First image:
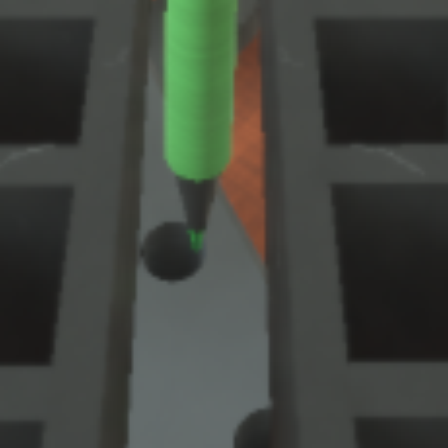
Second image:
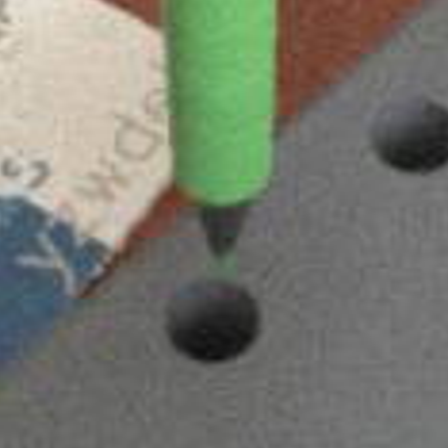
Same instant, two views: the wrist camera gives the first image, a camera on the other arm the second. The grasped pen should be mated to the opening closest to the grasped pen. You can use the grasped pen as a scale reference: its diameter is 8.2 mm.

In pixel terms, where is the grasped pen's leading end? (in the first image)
(196, 247)
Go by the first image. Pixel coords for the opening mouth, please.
(173, 250)
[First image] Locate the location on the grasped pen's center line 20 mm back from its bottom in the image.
(199, 137)
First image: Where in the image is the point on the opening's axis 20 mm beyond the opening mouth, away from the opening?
(174, 143)
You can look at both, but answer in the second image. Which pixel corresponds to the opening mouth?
(212, 320)
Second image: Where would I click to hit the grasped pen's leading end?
(222, 266)
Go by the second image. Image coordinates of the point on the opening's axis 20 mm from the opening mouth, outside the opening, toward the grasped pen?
(210, 206)
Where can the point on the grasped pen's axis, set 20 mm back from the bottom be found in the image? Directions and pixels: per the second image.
(220, 145)
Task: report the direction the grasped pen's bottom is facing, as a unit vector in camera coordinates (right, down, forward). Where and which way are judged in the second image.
[0.03, 0.50, 0.87]
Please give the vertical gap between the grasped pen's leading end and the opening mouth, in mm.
3.5
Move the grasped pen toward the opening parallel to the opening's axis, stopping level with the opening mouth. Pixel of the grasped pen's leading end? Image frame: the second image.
(222, 285)
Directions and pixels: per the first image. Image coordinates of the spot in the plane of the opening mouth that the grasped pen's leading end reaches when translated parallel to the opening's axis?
(196, 265)
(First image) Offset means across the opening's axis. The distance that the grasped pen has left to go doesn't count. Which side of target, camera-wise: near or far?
Near.
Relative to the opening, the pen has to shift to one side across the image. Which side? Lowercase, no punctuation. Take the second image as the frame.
left
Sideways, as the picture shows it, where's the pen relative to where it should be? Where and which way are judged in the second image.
Too far right
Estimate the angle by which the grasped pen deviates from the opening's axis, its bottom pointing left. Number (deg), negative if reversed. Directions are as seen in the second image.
0
